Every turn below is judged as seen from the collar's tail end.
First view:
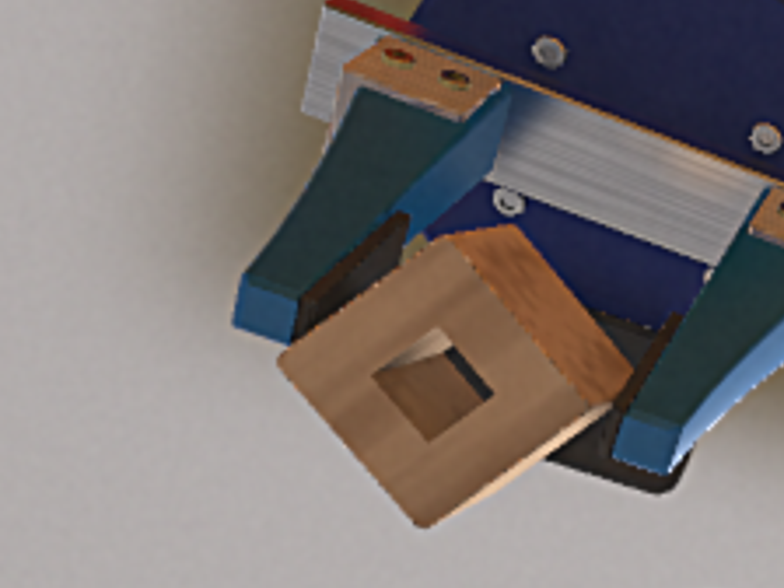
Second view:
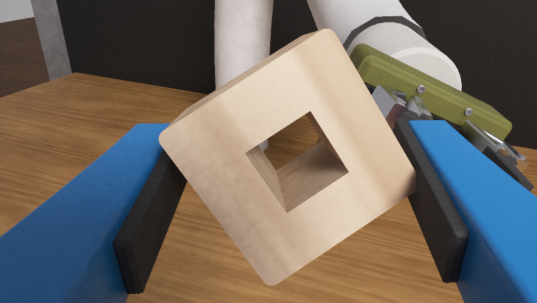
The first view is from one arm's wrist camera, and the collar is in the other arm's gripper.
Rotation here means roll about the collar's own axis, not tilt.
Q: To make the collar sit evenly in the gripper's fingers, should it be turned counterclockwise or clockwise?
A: Clockwise
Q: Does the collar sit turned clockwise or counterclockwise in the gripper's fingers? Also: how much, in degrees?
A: Counterclockwise, 32°
